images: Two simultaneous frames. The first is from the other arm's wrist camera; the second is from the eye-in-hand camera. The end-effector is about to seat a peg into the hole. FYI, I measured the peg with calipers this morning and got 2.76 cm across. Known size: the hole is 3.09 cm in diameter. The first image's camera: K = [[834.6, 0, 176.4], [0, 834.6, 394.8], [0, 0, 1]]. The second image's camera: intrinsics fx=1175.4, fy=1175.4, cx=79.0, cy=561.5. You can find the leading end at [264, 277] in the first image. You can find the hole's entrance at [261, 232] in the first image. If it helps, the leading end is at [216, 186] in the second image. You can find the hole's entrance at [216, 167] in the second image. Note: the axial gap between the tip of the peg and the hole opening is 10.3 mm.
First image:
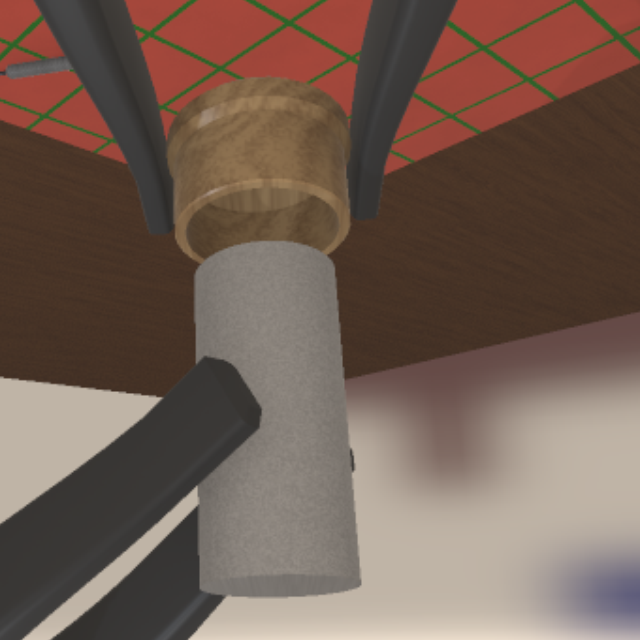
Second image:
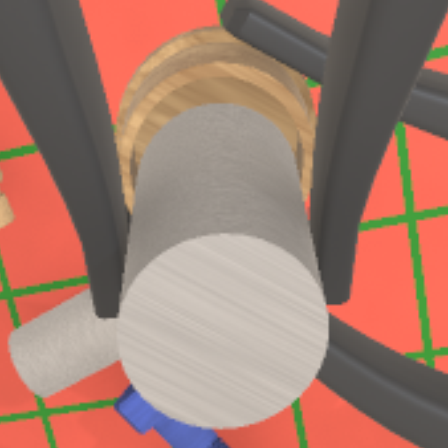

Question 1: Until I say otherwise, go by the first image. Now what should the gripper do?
It's lined up and straight, so push it straight in.
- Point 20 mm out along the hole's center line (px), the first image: [266, 321]
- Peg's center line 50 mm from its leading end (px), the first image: [276, 528]
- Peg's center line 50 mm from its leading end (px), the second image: [220, 304]
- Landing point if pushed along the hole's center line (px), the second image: [216, 167]
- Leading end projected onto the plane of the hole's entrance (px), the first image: [261, 232]
